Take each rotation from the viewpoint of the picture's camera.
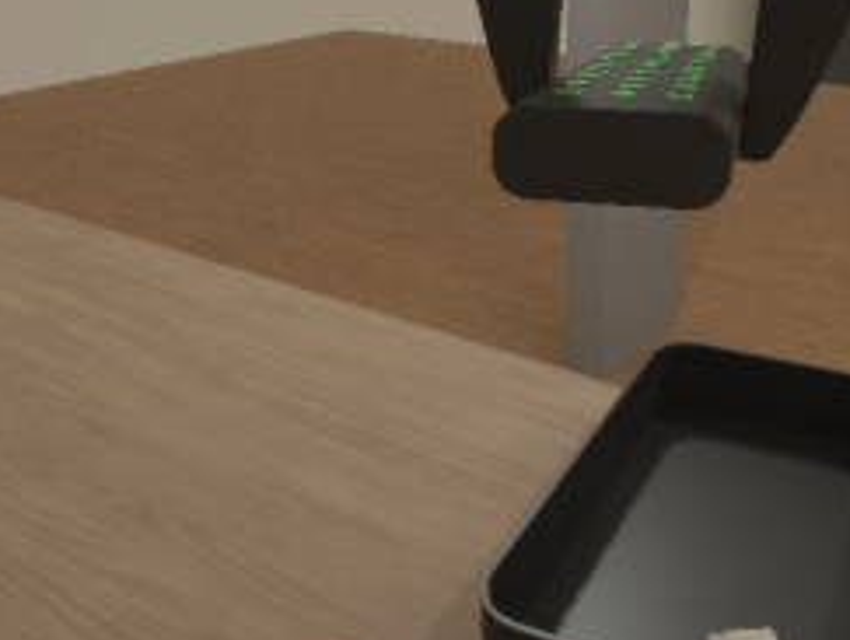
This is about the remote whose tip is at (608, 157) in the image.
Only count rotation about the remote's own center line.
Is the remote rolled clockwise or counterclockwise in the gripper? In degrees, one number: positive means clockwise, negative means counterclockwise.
-5

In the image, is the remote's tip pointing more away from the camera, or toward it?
Toward

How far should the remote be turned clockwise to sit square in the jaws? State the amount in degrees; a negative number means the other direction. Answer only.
5
